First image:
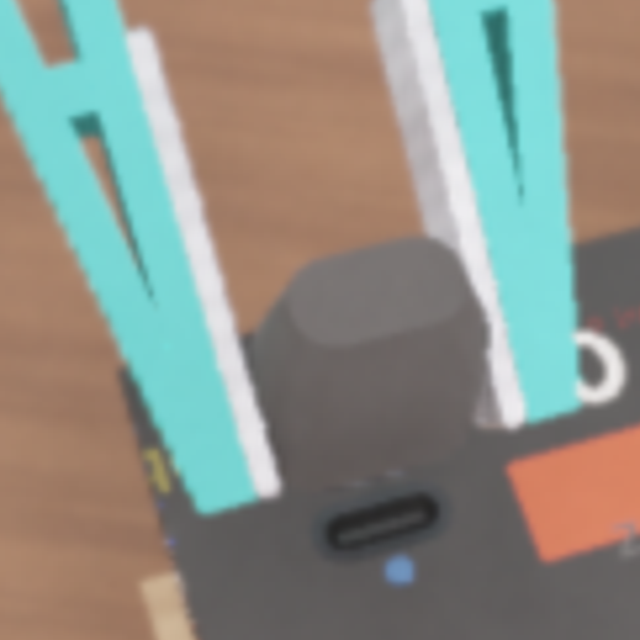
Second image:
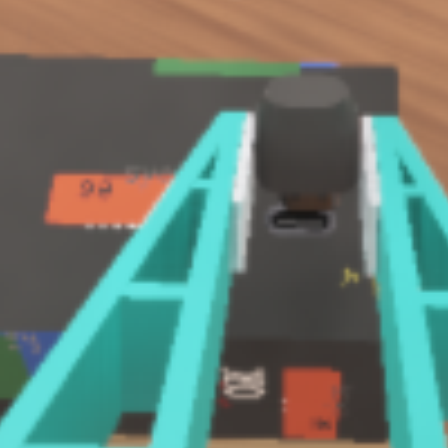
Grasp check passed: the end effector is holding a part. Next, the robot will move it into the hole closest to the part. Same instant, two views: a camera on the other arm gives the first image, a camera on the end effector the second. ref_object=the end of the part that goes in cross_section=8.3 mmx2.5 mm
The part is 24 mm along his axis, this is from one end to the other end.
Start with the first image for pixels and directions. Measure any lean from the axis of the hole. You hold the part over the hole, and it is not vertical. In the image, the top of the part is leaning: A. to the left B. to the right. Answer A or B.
B

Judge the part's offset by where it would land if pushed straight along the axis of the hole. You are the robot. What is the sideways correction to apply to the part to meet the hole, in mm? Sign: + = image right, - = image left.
+1.5 mm

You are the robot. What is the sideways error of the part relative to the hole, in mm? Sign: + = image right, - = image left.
-1.5 mm

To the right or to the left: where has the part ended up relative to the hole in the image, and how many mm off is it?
To the left, 1.5 mm

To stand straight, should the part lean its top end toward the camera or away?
away
